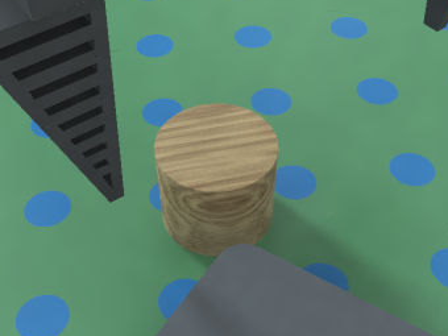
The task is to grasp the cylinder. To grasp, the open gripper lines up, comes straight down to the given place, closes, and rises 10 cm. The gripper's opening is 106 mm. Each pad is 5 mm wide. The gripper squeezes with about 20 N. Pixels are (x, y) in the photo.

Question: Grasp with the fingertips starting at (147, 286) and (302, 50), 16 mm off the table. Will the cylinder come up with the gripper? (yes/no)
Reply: yes
